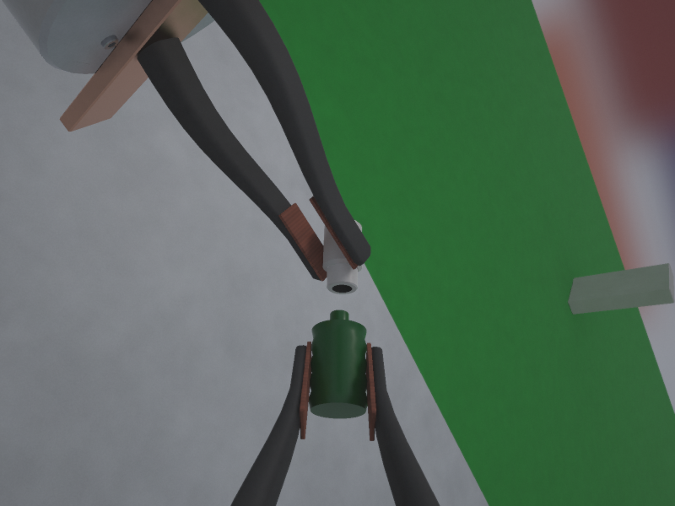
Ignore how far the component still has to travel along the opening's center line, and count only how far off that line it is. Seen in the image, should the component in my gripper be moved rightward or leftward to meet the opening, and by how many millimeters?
Rightward, 0.7 mm
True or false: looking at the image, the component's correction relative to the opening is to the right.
True
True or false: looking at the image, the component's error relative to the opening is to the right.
False
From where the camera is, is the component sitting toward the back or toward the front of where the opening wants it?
front
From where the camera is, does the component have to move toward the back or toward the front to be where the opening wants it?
back
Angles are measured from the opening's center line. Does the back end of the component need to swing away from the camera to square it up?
Yes
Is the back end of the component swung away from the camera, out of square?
No
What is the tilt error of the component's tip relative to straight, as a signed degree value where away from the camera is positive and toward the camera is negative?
+7°
